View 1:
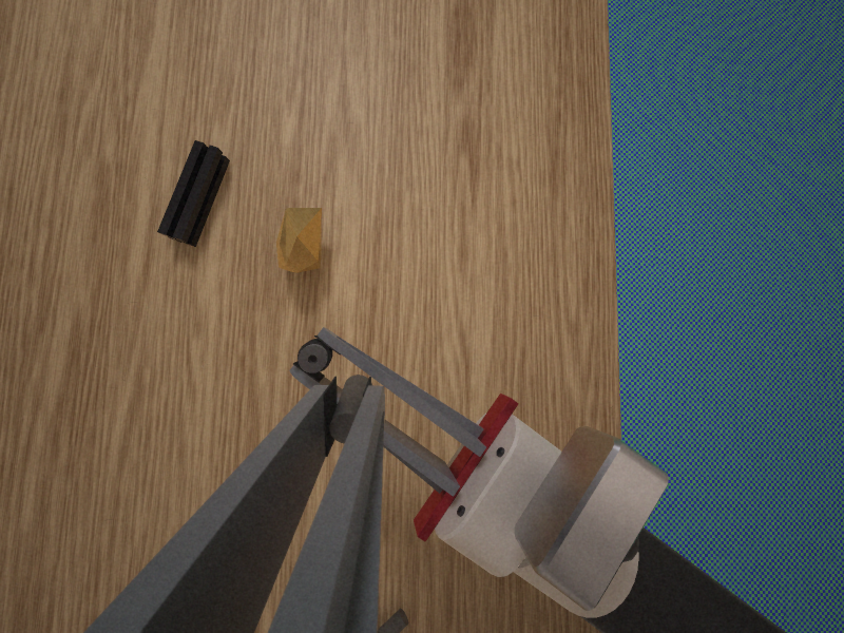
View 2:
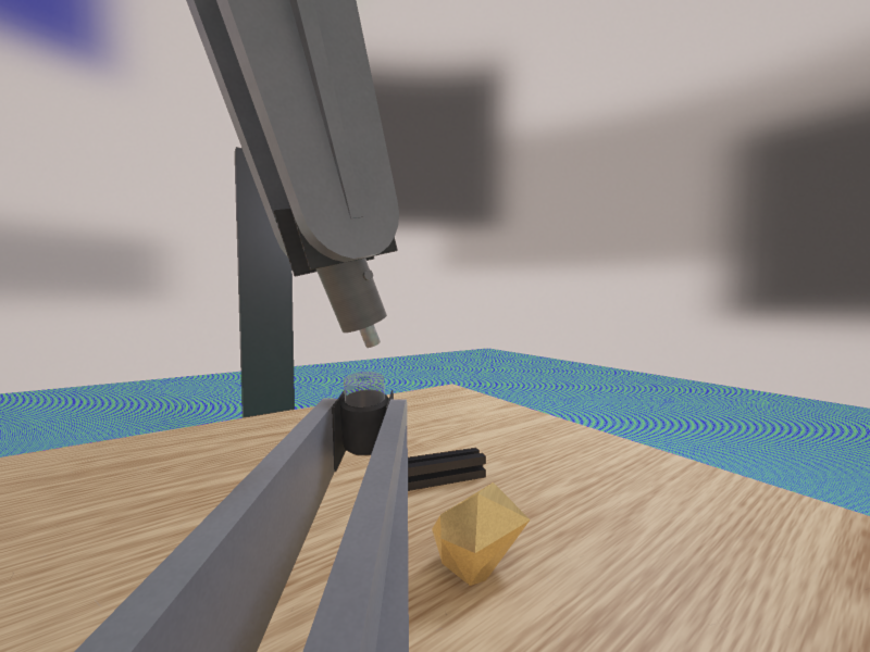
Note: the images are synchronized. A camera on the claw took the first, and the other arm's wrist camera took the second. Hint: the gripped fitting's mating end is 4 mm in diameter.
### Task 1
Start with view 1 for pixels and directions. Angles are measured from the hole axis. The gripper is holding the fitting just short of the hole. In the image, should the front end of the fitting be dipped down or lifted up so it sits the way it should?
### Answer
down

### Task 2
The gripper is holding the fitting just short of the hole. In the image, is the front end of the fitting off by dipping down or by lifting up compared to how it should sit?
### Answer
up

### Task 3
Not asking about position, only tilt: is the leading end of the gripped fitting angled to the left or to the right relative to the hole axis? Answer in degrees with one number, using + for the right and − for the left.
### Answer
8.6

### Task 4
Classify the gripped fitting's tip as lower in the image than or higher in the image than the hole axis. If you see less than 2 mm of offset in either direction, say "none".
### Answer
Lower

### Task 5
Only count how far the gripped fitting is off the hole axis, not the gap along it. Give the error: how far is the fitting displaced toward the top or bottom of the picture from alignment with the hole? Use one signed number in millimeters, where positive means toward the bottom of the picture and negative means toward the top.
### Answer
+7.3 mm
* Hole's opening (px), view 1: (312, 359)
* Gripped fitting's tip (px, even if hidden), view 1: (360, 380)
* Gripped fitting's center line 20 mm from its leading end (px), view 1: (353, 406)
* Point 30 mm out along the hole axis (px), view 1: (303, 370)
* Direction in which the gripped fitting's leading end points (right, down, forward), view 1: [-0.02, -0.29, 0.96]
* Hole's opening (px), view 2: (363, 378)
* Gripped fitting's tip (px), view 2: (373, 344)
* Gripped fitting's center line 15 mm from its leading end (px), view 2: (351, 289)
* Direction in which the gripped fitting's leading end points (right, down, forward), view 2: [0.32, 0.91, 0.26]
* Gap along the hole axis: 0.0179 m
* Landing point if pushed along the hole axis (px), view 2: (376, 409)
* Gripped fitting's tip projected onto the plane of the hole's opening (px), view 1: (359, 373)

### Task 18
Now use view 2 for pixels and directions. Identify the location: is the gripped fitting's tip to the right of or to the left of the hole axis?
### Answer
Right
